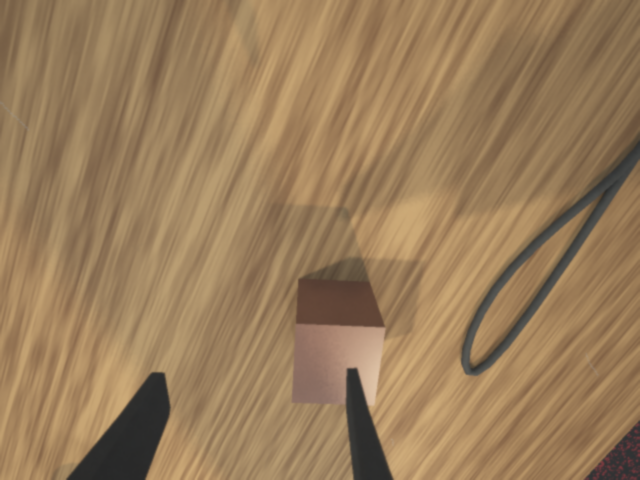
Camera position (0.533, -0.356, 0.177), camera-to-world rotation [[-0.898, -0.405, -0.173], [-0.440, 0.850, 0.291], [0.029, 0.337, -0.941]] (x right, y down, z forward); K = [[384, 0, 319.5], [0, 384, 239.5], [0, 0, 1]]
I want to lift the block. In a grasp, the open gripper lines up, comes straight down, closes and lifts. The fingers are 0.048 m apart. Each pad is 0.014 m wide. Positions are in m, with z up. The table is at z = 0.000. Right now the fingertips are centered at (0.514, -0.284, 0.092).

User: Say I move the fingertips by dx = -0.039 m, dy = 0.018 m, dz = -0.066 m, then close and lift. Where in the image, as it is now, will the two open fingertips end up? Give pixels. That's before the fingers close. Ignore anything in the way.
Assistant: (285, 347) and (389, 345)

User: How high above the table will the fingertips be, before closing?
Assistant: 0.026 m

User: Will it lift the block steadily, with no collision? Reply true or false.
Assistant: true
